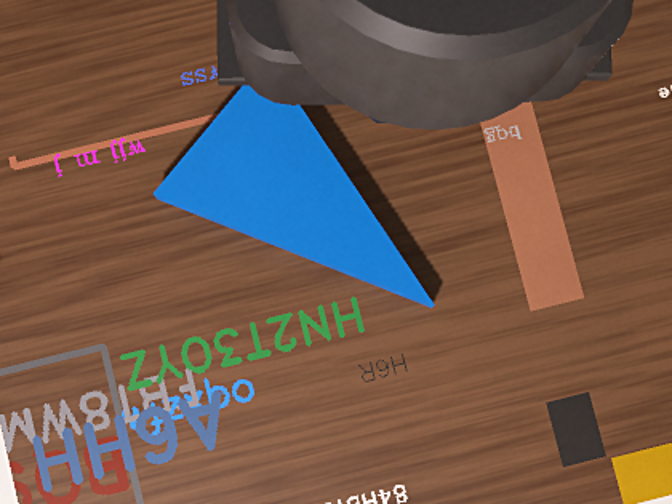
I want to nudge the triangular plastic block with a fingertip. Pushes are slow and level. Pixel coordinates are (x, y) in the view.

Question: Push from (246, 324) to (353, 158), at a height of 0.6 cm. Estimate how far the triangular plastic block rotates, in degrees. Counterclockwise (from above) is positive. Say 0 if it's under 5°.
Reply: 49
